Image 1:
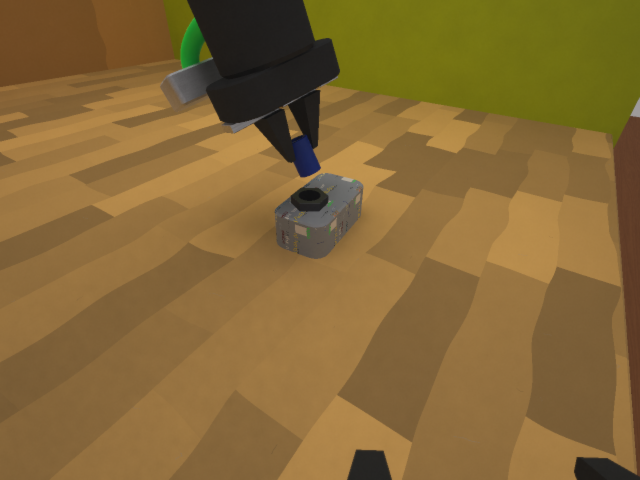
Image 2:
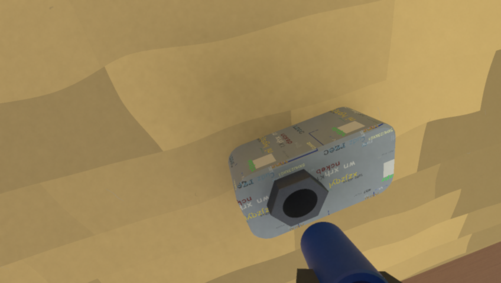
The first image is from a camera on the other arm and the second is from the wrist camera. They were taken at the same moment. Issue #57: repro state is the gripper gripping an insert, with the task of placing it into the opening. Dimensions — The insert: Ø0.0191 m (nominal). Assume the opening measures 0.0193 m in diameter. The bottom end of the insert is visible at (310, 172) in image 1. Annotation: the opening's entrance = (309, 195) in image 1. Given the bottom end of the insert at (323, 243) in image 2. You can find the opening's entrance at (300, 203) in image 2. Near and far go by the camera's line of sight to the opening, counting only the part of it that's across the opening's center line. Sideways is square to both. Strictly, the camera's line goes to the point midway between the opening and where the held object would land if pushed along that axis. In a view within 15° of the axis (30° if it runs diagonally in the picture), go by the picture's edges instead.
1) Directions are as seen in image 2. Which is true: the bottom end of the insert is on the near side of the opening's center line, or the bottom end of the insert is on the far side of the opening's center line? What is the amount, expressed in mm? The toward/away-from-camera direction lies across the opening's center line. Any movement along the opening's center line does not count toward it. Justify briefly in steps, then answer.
Image 2: tip at (323, 243), opening at (300, 203)
Image 1: tip at (310, 172), opening at (309, 195)
Let g be the gap along the axis, d the offset away from image 2's camera, and s the offset to the right in image 2
s ≈ -0.7 mm
In image 2 it looks 18.0 mm out along the axis: 0.76 g + 0.65 d = 18.0
In image 1 it looks 0.8 mm across the axis (right is positive): 0.95 d + 0.31 s = 0.8
Solving: g = 22.8 mm, d = 1.1 mm
Answer: far side, 1.1 mm

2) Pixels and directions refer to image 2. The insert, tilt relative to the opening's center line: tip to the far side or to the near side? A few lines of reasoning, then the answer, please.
If it were straight, the insert would be seen about 60° from end-on
It's seen about 34° from end-on
Its back end leans 60 - 34 = 26° to the near side, so its tip points to the far side
Answer: far side
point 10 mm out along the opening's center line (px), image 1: (309, 185)
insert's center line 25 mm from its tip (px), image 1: (297, 144)
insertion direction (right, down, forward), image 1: [-0.02, 0.82, 0.57]
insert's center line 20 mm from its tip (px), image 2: (345, 278)
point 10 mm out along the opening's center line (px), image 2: (309, 218)
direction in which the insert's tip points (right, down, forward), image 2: [0.01, -0.05, 1.00]
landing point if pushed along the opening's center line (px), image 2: (299, 205)
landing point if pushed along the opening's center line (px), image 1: (310, 195)

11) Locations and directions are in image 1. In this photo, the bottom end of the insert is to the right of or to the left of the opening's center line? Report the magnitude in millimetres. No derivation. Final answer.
right, 0.8 mm

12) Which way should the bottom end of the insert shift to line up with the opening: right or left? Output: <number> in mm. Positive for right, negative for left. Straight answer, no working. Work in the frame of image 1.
-0.8

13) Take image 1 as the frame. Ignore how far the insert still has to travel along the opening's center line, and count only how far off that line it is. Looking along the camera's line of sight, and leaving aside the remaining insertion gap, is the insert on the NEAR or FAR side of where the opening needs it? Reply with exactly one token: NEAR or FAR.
NEAR

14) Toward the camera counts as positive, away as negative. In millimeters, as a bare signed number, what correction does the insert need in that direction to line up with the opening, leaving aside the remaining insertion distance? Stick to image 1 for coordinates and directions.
-1.0
